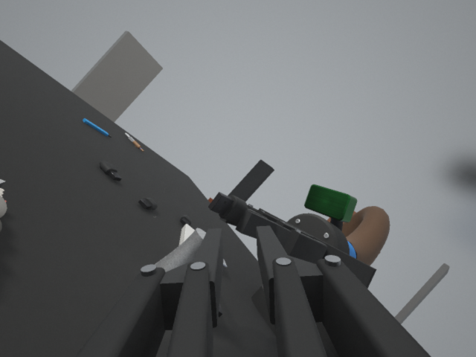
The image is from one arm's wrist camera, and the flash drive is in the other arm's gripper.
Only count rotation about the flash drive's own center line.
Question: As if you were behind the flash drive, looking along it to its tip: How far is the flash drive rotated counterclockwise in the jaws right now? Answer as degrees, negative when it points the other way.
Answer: 13.0
